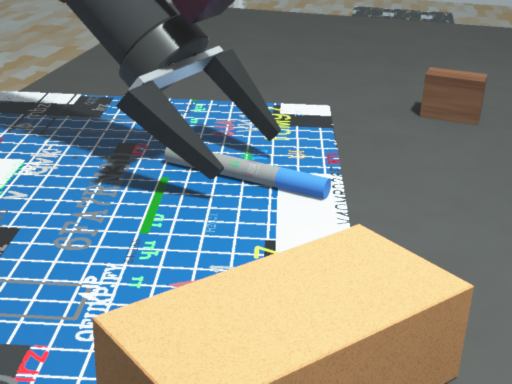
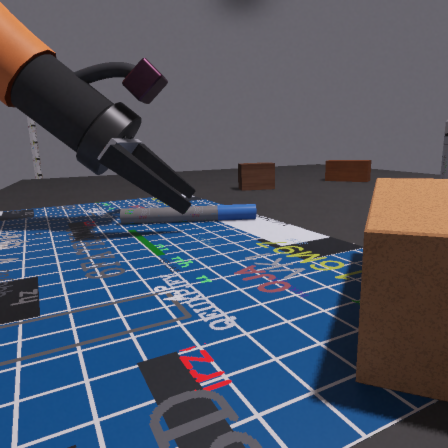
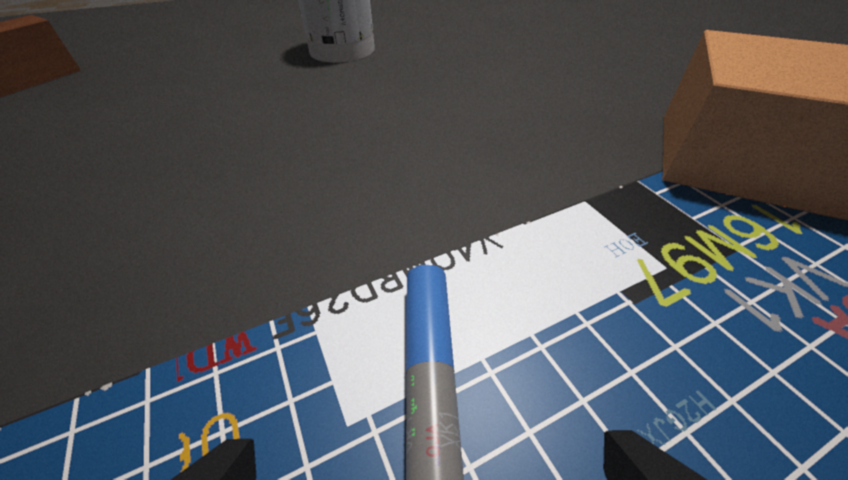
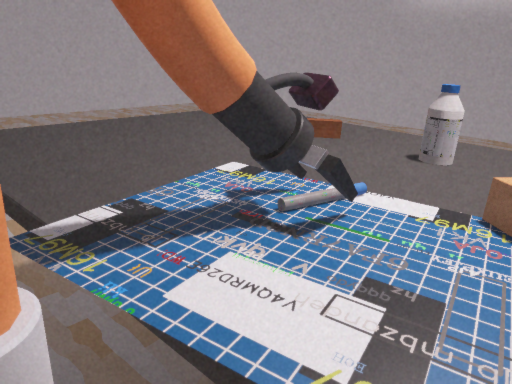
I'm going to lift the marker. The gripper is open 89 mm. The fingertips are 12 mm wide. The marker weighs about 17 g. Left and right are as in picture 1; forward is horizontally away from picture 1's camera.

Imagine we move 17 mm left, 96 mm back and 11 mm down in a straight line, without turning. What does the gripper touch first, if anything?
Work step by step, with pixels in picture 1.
Path of the gripper's tip: [248, 154] to [221, 220]
Height above the table: 21 mm to 11 mm
After 42 mm, a finger hits the marker at [259, 163].
Answer: The marker
